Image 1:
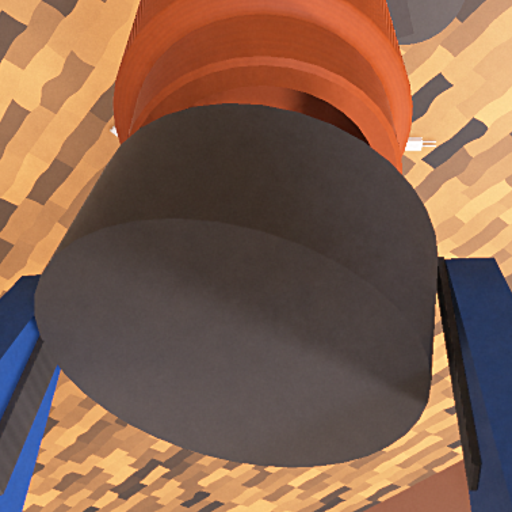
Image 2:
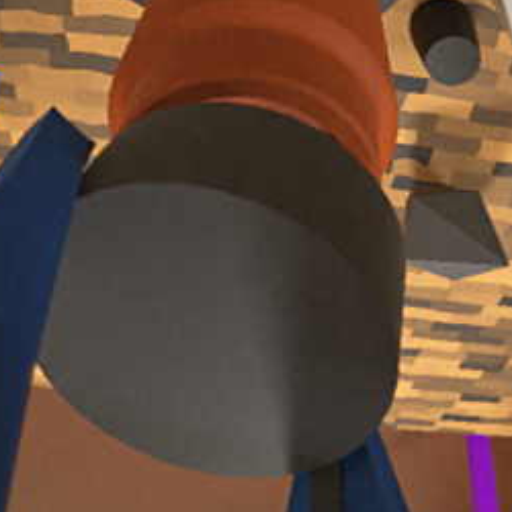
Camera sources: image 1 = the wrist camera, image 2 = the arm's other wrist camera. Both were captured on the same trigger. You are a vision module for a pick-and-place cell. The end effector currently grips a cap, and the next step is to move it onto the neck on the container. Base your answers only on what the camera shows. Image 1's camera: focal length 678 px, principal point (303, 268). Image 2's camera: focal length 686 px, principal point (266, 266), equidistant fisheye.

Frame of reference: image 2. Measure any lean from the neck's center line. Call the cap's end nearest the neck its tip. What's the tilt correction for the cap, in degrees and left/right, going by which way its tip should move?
9° left
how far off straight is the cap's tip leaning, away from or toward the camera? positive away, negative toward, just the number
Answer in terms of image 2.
+8°
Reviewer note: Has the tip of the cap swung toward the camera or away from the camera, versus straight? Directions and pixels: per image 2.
The tip has swung 8° away from the camera.
